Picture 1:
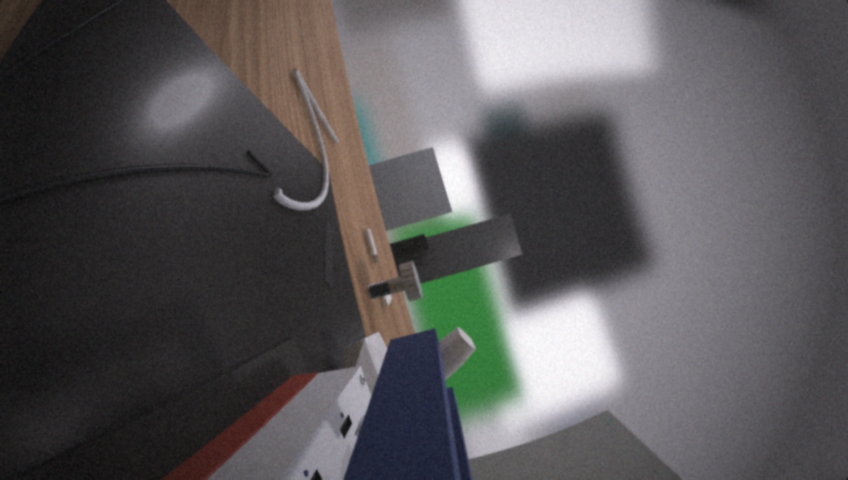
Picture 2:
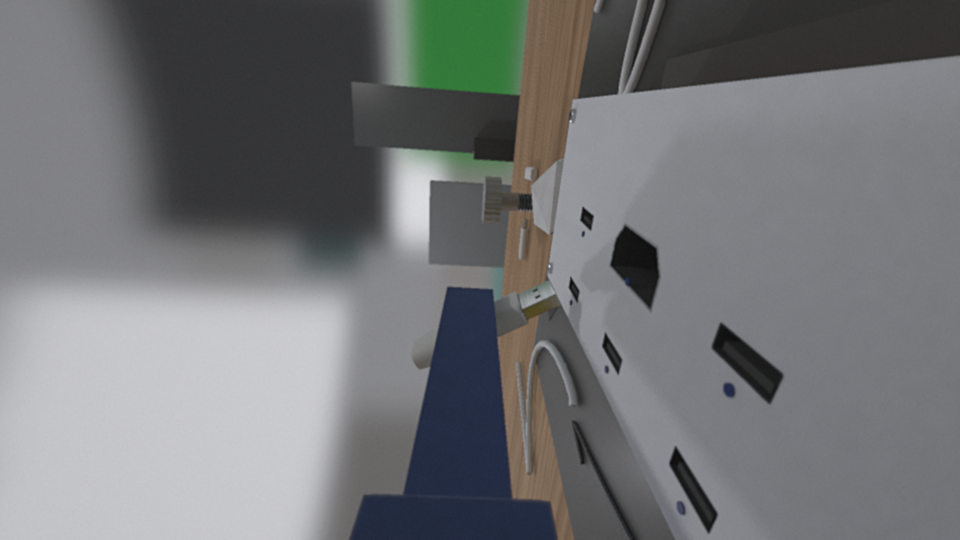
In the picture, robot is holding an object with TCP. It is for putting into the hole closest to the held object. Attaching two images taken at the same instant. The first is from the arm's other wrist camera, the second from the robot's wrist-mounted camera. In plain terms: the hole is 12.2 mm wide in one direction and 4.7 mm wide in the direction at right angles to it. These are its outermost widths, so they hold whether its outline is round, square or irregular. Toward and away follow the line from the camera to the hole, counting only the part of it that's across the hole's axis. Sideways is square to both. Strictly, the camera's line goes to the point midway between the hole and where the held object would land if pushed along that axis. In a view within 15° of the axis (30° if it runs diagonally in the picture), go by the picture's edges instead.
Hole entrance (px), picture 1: (346, 426)
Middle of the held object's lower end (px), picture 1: (362, 429)
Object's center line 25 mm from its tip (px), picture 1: (409, 390)
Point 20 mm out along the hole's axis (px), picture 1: (396, 419)
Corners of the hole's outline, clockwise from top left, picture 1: (348, 413), (352, 423), (344, 439), (339, 429)
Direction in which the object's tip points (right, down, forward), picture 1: [-0.69, 0.72, 0.01]
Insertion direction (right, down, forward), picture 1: [-0.96, 0.27, 0.03]
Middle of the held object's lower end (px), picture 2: (555, 291)
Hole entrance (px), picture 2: (573, 289)
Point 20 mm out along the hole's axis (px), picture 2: (515, 286)
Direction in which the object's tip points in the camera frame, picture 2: [0.89, -0.43, -0.13]
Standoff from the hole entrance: 7.3 mm
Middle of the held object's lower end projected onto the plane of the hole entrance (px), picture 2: (576, 292)
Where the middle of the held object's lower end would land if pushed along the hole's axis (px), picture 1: (344, 431)
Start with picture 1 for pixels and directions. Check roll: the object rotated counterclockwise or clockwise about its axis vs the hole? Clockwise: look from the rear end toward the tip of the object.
Counterclockwise
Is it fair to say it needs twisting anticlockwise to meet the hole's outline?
No
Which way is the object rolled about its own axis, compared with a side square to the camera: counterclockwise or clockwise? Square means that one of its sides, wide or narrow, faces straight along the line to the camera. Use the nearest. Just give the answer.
Counterclockwise
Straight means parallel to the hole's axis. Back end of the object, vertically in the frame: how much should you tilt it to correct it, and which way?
26°, down
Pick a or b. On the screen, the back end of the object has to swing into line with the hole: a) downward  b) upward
a
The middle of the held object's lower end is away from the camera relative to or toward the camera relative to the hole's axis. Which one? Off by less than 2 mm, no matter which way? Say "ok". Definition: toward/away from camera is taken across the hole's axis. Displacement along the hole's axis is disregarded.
Toward
